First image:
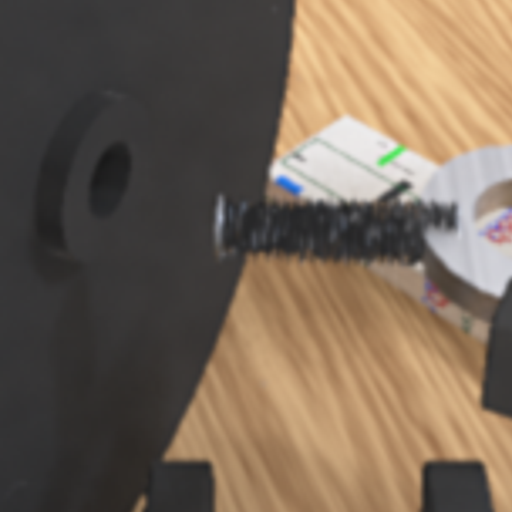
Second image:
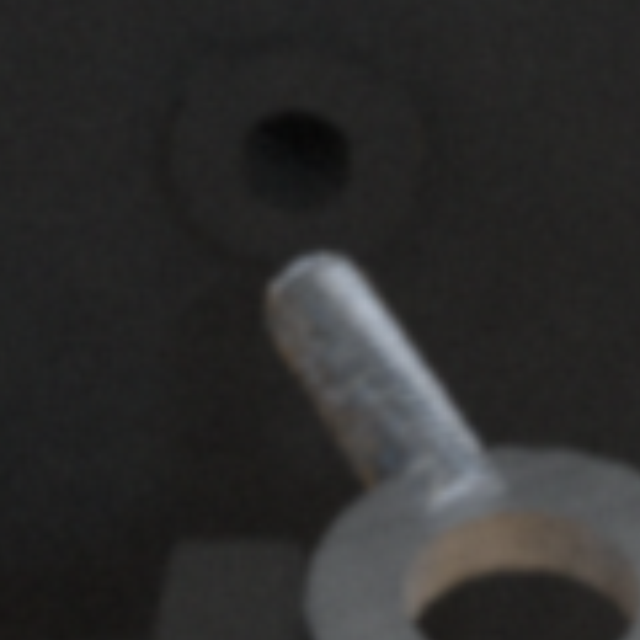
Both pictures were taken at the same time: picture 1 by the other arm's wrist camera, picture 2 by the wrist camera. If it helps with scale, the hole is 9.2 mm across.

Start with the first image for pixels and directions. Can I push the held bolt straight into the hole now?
Not yet. Swing the held bolt's rear end 15° toward the bottom of the picture and 21° toward the viewer, pivoting on its tip. Move the held bolt 2 mm toward the top of the picture and 5 mm toward the viewer. Then slide it straight in.

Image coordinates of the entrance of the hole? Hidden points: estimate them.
(110, 180)

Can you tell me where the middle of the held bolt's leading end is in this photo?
(215, 228)

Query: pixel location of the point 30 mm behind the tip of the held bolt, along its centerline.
(478, 234)

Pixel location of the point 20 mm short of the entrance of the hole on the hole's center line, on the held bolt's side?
(271, 228)

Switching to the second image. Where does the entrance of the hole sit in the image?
(295, 161)

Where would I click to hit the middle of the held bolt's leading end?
(313, 297)

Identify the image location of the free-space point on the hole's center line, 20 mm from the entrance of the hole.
(273, 305)

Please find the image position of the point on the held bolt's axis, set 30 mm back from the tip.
(480, 555)

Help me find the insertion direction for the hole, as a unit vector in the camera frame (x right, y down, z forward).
[0.00, -0.40, 0.92]

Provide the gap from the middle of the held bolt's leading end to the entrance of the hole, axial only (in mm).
12 mm

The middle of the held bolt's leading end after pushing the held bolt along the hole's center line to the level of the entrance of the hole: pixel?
(324, 213)

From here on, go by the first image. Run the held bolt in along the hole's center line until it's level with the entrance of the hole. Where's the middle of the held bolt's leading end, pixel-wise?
(123, 200)

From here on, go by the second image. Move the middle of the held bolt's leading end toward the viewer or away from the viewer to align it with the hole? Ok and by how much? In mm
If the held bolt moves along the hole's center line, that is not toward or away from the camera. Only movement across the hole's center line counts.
Toward, 4 mm

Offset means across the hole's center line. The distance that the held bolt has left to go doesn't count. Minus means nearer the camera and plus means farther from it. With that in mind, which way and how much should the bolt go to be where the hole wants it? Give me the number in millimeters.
-4 mm
